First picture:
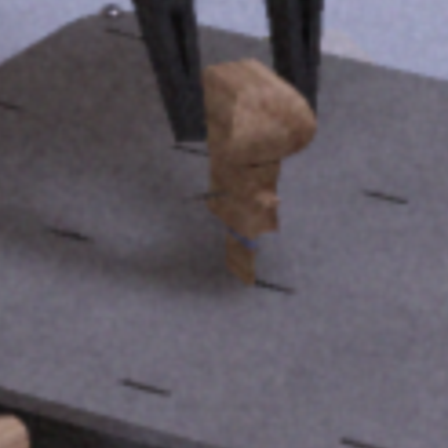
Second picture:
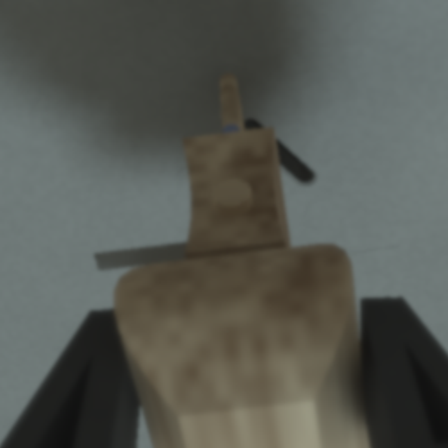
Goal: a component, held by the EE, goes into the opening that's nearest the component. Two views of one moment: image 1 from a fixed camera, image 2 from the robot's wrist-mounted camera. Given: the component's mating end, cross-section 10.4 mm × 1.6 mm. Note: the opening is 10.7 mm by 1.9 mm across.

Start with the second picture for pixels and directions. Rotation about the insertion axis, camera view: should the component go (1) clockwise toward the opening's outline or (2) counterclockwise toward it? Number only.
2

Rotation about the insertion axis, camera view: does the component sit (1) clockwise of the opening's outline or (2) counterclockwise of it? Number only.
1

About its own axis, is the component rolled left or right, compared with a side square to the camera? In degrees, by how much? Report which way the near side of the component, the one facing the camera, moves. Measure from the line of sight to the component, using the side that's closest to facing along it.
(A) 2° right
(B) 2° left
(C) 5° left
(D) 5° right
C

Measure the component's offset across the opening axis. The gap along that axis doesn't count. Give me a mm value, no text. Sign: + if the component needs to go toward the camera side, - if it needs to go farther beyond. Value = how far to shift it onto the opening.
-5.7

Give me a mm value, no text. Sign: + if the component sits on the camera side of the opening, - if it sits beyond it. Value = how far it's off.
5.7

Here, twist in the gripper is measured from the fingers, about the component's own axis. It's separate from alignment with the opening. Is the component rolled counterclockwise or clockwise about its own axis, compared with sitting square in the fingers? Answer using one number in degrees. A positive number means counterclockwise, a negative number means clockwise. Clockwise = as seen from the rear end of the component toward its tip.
5

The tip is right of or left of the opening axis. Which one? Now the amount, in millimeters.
4.2 mm left

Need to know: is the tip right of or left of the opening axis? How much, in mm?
4.2 mm left
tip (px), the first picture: (240, 275)
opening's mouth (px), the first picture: (271, 285)
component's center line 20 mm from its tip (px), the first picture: (243, 182)
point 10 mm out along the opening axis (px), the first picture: (272, 239)
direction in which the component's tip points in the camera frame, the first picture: [-0.08, 0.90, 0.43]
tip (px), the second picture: (233, 113)
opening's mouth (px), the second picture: (278, 153)
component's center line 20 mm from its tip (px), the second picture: (243, 256)
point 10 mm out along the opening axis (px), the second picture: (282, 221)
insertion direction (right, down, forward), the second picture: [-0.03, -0.71, 0.71]
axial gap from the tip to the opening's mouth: 0.4 mm
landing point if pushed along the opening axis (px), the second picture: (233, 111)
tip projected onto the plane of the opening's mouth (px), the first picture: (240, 277)
